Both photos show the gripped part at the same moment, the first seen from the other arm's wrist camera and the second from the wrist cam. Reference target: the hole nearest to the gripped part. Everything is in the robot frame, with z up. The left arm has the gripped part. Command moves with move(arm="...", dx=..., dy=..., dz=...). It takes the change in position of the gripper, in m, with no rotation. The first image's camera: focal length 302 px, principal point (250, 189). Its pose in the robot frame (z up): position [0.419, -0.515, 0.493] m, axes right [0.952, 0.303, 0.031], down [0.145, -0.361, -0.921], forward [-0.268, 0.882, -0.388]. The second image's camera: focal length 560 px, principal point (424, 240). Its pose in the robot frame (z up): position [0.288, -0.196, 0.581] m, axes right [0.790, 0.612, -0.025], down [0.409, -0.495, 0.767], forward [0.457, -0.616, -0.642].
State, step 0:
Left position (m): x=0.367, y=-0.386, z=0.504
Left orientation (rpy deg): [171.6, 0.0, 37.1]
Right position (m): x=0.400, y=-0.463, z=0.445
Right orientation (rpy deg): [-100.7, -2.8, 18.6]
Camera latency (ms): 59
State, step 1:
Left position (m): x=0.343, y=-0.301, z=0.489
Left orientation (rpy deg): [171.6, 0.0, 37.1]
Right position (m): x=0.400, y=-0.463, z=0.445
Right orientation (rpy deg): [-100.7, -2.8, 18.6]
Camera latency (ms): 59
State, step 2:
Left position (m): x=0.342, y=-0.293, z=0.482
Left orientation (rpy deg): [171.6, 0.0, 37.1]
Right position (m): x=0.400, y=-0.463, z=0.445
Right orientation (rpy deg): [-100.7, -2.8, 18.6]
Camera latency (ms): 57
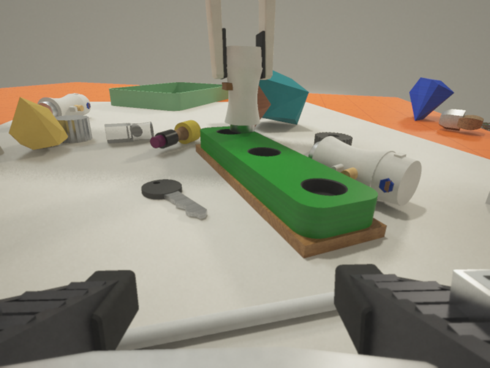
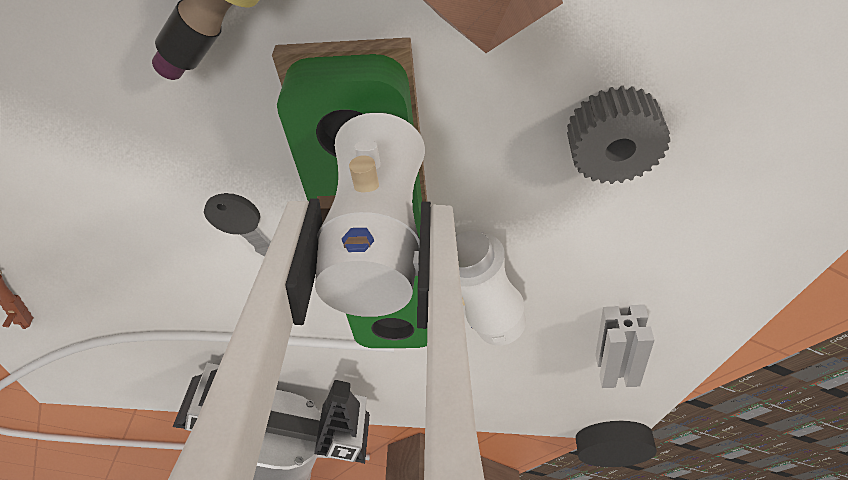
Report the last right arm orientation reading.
[-100.7, -2.8, 18.6]

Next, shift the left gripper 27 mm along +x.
move(arm="left", dx=0.027, dy=0.000, dz=0.000)
